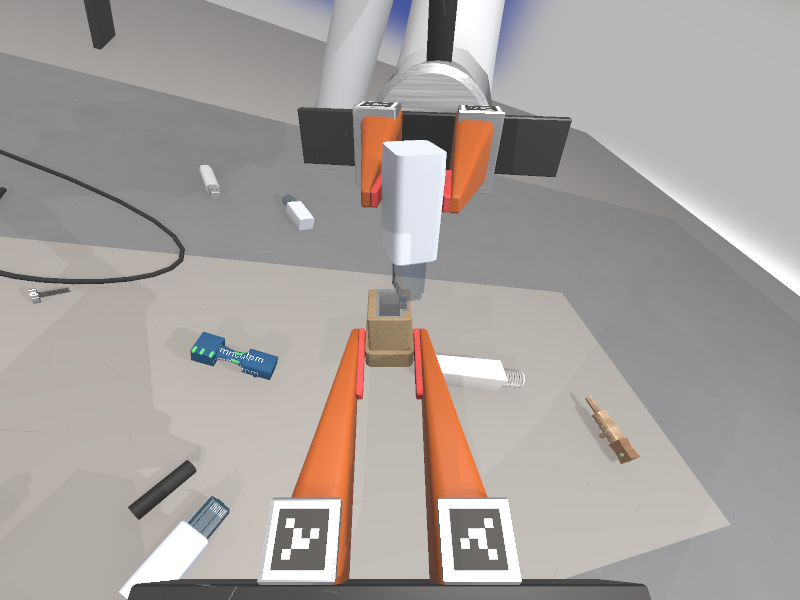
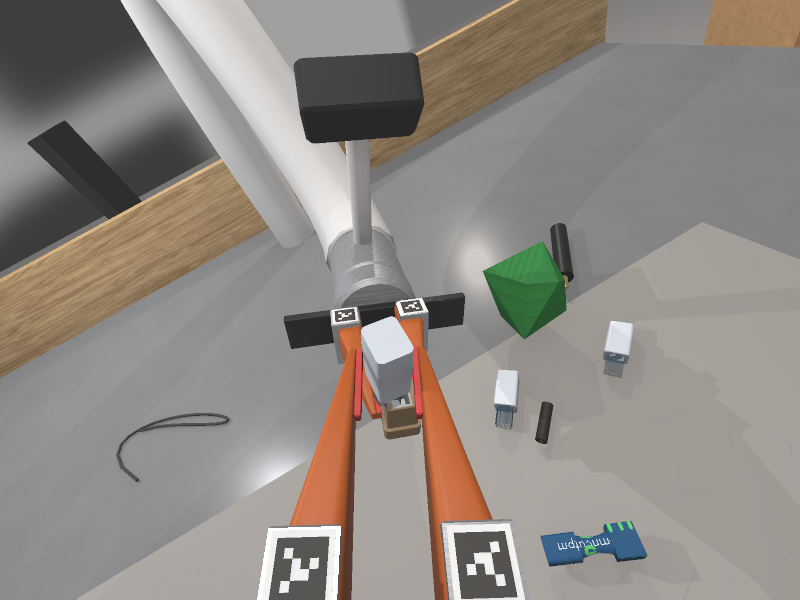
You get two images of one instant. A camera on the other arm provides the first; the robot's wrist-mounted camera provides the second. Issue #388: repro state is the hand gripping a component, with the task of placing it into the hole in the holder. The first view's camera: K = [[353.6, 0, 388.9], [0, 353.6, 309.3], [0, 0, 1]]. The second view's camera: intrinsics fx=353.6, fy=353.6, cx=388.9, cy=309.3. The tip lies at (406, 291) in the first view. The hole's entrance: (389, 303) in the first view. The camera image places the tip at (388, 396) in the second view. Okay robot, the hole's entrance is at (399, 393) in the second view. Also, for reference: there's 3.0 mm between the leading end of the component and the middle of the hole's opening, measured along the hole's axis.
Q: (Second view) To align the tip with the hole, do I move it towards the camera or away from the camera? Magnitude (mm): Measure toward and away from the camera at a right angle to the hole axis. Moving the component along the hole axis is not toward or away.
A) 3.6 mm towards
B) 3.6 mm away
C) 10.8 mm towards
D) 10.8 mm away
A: B
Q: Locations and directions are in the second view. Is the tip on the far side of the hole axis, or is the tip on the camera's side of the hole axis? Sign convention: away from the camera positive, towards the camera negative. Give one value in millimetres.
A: -3.6
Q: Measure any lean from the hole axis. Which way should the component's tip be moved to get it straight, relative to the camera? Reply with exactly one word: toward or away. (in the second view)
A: toward
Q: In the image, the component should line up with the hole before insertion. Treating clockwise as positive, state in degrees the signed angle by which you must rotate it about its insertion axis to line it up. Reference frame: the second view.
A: +15°
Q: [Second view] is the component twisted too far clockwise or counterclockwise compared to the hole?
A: counterclockwise
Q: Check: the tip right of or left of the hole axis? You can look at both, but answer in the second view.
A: left
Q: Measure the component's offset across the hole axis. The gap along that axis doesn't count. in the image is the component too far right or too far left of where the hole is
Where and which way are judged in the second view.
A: too far left
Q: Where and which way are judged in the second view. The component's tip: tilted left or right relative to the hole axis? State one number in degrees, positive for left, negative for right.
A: 1
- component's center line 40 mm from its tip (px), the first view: (412, 169)
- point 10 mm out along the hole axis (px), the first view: (389, 280)
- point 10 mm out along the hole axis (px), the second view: (399, 380)
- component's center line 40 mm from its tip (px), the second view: (387, 348)
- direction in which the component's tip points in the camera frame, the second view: [0.01, 0.62, 0.79]
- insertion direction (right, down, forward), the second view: [0.02, 0.72, 0.70]
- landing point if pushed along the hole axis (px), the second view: (388, 400)
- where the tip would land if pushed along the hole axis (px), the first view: (405, 298)
